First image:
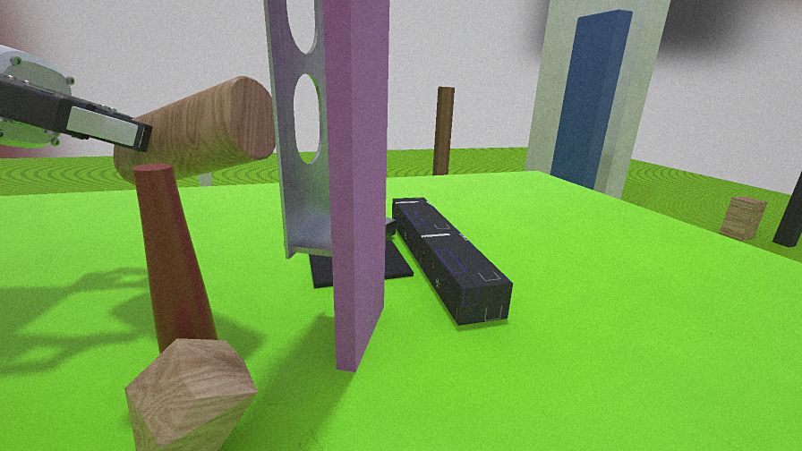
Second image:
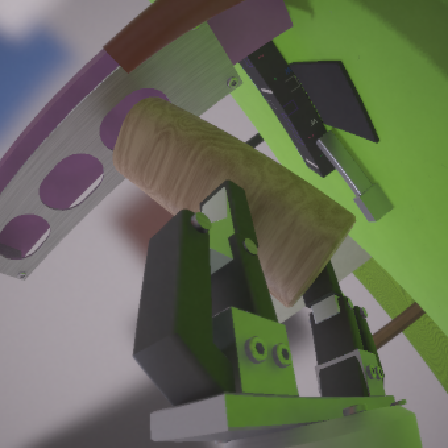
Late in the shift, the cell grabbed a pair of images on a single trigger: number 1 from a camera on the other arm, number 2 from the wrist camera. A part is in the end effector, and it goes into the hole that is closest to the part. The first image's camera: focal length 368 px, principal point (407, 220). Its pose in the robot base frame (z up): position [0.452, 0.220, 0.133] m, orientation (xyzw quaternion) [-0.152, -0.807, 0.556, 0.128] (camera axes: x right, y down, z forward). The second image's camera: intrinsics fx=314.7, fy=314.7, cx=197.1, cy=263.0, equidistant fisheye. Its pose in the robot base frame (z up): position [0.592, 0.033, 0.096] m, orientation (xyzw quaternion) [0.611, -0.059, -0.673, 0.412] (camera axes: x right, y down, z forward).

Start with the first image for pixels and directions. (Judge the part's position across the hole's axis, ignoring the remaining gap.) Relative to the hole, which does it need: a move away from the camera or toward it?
away
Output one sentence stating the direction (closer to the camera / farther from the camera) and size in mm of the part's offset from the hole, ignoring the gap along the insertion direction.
The part is 6 mm closer to the camera.
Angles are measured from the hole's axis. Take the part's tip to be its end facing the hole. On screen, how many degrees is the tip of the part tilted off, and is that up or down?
15°, up
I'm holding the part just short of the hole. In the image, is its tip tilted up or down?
Up
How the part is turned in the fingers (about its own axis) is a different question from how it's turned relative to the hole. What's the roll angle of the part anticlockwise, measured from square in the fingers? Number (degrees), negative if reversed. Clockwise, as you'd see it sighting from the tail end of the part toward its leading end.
16
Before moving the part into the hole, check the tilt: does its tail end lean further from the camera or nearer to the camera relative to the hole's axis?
further
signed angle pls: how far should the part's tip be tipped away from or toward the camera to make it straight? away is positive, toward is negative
+15°
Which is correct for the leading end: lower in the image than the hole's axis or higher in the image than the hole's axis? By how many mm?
0 mm
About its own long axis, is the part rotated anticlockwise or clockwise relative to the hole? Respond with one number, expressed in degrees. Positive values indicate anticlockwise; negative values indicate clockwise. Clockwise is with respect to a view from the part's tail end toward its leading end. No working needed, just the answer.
26
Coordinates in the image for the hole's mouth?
(306, 120)
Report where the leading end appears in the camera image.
(255, 117)
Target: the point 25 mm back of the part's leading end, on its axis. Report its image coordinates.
(219, 129)
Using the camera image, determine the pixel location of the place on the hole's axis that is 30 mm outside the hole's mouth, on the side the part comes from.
(247, 116)
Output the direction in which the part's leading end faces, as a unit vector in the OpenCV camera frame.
[0.89, -0.10, -0.45]
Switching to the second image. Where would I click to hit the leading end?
(140, 135)
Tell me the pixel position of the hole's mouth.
(136, 121)
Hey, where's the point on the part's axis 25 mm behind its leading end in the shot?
(179, 160)
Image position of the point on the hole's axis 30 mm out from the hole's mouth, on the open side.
(154, 151)
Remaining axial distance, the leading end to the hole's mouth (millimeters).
22 mm
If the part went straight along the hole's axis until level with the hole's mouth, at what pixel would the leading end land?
(128, 114)
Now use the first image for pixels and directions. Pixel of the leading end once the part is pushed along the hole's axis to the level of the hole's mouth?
(300, 120)
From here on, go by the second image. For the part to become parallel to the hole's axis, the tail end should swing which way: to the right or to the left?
left
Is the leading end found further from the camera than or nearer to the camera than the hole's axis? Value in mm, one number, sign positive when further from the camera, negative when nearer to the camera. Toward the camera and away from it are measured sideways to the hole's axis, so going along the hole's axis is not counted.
-6
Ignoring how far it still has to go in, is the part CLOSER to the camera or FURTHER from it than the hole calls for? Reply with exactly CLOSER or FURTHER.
CLOSER
